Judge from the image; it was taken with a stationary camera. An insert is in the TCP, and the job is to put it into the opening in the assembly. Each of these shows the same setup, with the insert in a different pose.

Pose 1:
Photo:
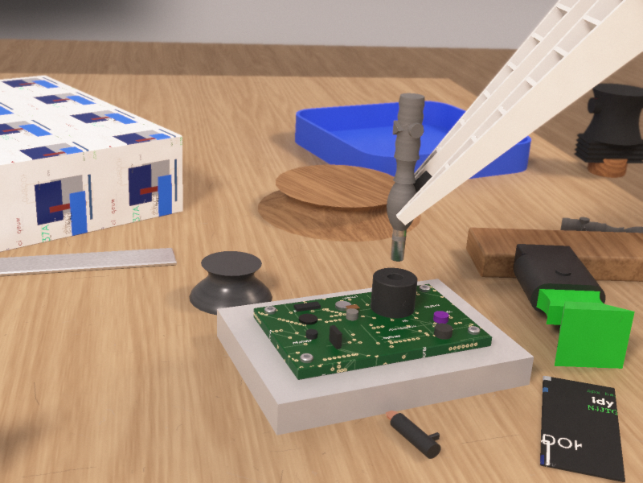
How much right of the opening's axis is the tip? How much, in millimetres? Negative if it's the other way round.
0.0
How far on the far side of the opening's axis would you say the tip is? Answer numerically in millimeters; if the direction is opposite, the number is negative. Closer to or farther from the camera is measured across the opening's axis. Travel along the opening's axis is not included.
0.0
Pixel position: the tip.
[397, 258]
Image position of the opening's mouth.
[395, 276]

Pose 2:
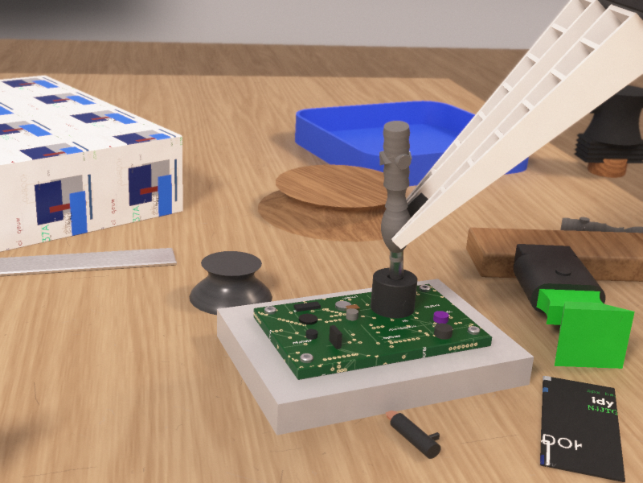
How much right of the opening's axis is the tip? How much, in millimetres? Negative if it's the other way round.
0.4
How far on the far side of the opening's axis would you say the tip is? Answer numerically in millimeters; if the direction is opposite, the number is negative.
-3.2
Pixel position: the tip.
[396, 276]
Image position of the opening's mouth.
[395, 276]

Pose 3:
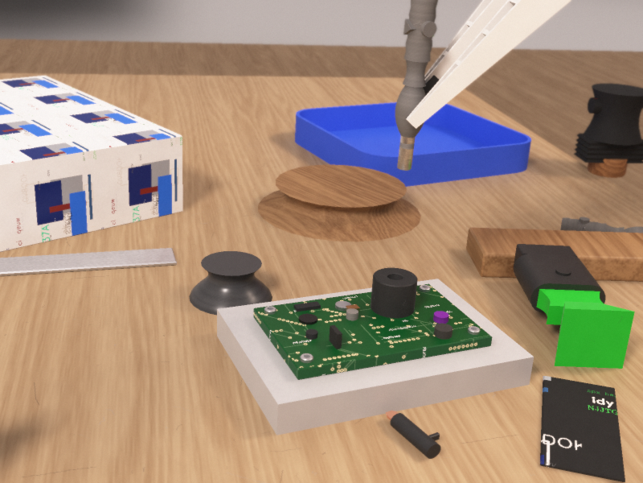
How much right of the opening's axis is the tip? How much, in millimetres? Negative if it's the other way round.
-0.6
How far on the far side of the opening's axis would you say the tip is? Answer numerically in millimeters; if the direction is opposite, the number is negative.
2.7
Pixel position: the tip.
[404, 168]
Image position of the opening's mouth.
[395, 276]

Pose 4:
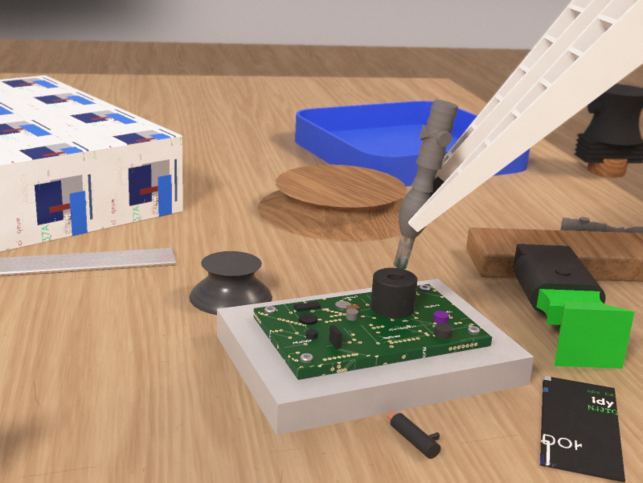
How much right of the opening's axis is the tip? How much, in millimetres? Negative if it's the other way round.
1.5
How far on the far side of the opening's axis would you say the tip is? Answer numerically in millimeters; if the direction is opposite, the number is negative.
-8.8
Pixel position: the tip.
[399, 266]
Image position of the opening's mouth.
[395, 276]

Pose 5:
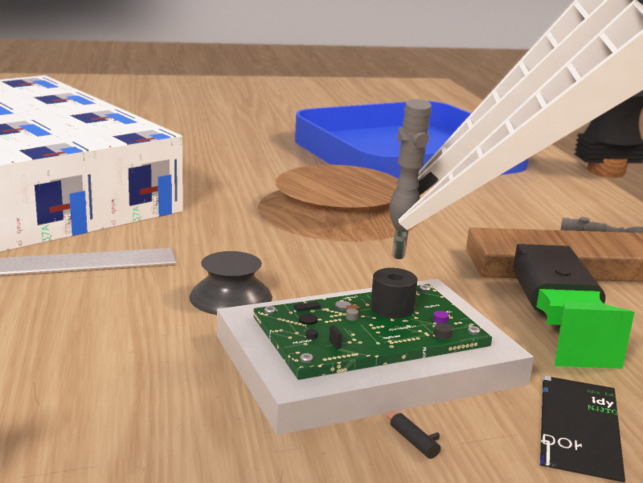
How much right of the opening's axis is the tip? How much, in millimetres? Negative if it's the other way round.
0.4
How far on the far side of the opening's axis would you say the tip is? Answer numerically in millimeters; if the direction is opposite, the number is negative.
2.9
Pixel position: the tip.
[398, 255]
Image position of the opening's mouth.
[395, 276]

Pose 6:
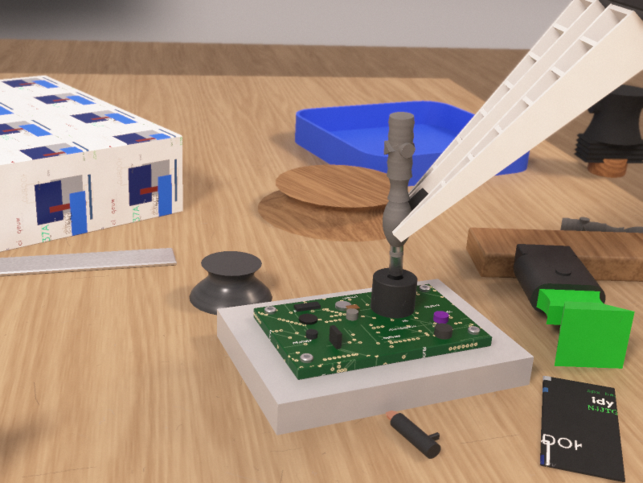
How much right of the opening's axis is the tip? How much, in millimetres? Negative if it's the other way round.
0.0
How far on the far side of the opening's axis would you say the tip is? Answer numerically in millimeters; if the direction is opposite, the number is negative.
-0.1
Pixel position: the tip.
[395, 273]
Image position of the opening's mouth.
[395, 276]

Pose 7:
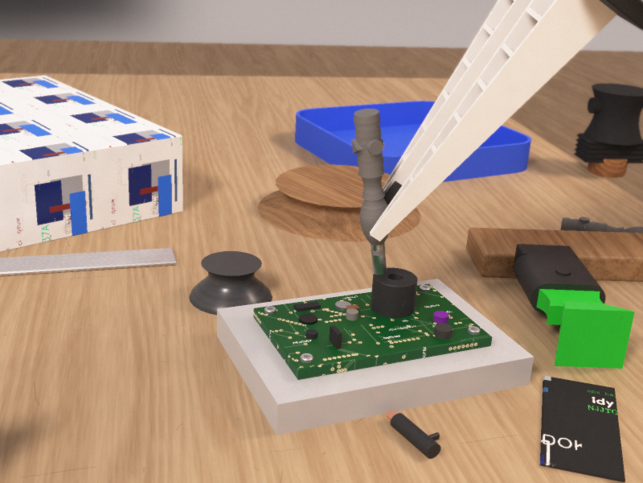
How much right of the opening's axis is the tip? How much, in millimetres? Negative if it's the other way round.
-6.7
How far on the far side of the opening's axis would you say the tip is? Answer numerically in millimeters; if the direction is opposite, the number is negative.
-5.4
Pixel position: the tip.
[379, 271]
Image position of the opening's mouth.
[395, 276]

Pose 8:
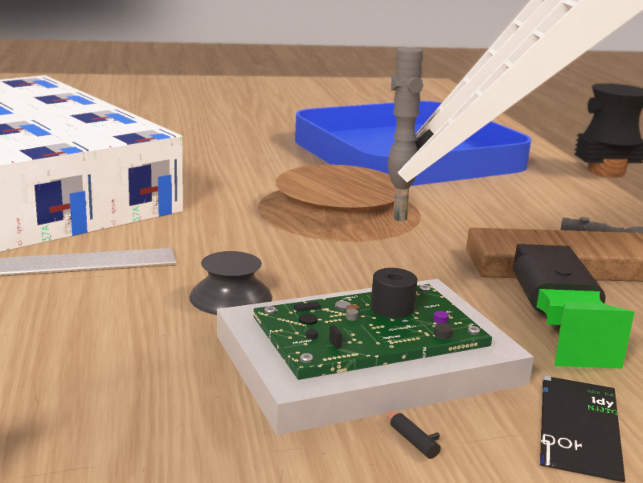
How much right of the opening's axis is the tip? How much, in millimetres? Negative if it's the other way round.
-0.2
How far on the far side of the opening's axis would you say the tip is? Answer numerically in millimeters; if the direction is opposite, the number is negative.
0.0
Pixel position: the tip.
[400, 218]
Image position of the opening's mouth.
[395, 276]
